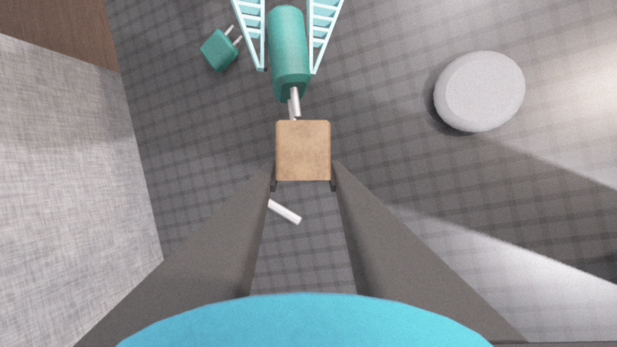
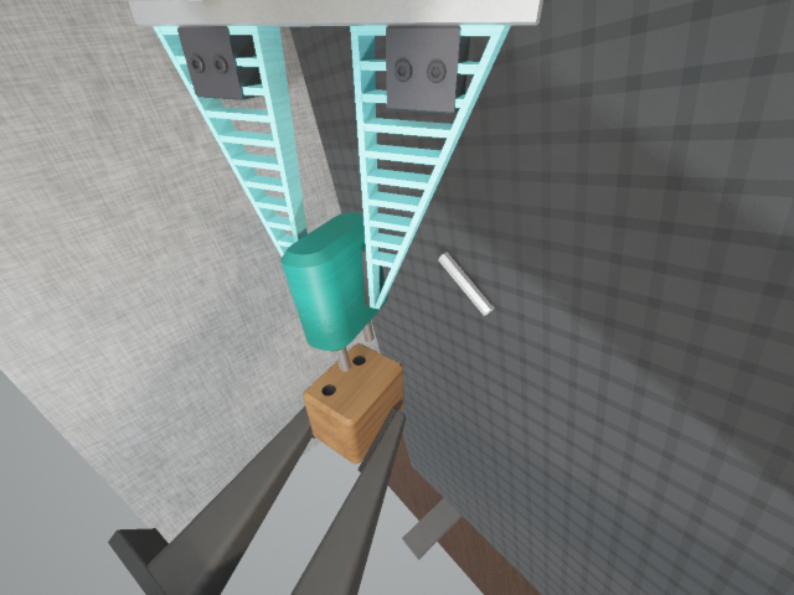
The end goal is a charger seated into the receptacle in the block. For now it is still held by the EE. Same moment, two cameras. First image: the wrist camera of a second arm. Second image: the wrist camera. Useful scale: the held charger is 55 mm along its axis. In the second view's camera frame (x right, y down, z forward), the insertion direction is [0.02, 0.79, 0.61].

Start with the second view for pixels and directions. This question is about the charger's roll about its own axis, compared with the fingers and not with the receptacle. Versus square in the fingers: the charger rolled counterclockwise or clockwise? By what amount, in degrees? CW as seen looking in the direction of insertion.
6 deg clockwise
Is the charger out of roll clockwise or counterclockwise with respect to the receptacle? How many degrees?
8 deg counterclockwise
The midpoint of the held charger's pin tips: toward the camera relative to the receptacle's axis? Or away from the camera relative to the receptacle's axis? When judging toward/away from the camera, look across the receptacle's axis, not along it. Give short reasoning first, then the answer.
The second view: leading end at (358, 353), receptacle at (344, 374)
The first view: leading end at (295, 121), receptacle at (295, 126)
Let g be the gap along the axis, d the offset away from the second view's camera, and s the offset to the right in the second view
s ≈ 6.7 mm
In the second view it looks 7.6 mm out along the axis: 0.67 g + 0.75 d - 0.02 s = 7.6
In the first view it looks 2.5 mm out along the axis: 0.98 g - 0.13 d - 0.13 s = 2.5
Solving: g = 4.3 mm, d = 6.5 mm
So: away
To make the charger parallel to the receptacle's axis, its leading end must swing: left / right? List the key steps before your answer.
Leading end at (358, 353)
50 mm back along its center line: (332, 245)
If it were straight, that would be at (346, 250)
The difference has a component of 12.4 px left
At about 2.93 px/mm, that's 12.4 / 2.93 = 4.2 mm
Its tail end leans asin(4.2 / 50) = 5° that way, so its leading end points right
So: left
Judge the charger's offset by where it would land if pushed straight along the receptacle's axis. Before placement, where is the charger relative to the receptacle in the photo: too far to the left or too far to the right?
It's too far to the right.
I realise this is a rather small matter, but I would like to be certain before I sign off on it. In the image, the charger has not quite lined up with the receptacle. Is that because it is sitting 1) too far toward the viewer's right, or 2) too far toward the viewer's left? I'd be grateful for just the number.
1
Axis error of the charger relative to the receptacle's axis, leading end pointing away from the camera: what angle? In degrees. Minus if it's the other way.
-6
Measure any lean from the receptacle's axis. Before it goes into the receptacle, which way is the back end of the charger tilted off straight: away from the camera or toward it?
The back end is tilted 6° away from the camera.
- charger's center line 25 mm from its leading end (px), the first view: (289, 79)
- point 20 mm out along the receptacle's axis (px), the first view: (295, 89)
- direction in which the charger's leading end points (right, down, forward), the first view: [0.13, 0.99, 0.00]
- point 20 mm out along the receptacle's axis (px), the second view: (339, 339)
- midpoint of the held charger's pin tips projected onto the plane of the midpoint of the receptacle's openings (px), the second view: (359, 360)
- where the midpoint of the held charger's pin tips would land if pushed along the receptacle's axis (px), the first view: (295, 129)
